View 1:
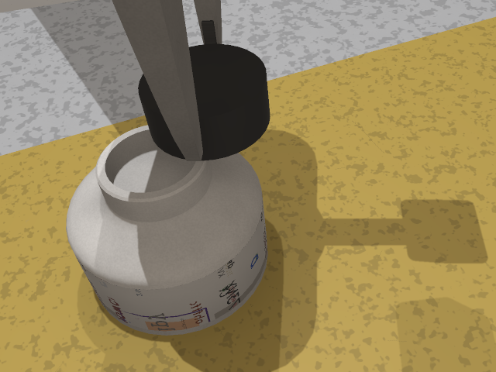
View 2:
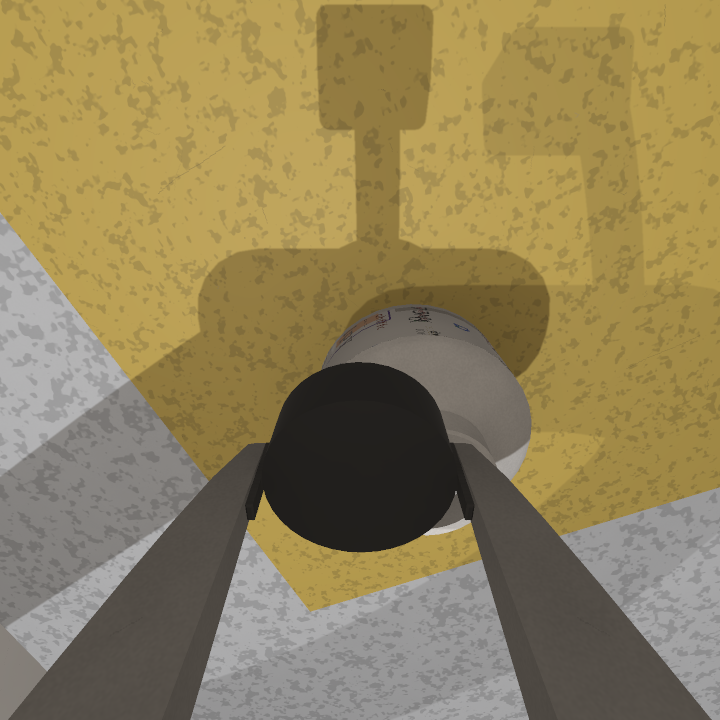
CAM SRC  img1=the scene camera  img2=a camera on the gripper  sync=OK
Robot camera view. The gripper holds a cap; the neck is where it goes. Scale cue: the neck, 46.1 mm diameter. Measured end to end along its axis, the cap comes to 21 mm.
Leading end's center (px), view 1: (210, 119)
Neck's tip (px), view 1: (151, 158)
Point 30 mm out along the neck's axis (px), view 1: (133, 99)
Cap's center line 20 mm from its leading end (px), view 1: (202, 81)
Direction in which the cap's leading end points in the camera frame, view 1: [0.09, 0.69, 0.72]
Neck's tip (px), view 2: (430, 487)
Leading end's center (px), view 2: (360, 436)
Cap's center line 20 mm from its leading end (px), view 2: (359, 480)
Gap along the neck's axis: 1 mm
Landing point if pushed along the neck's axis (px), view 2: (360, 435)
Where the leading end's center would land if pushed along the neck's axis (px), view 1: (210, 121)
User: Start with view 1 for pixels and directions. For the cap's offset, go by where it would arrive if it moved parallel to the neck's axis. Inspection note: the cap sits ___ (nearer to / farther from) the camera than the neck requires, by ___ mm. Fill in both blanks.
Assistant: Farther from, 15 mm
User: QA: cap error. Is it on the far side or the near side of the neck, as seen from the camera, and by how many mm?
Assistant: Far side, 15 mm
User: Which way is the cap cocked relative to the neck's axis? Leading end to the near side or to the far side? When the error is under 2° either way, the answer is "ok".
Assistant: ok
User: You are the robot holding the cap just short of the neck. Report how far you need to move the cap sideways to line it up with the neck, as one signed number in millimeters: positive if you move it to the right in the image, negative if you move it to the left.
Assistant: -28 mm
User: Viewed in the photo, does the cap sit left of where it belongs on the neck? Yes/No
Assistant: No
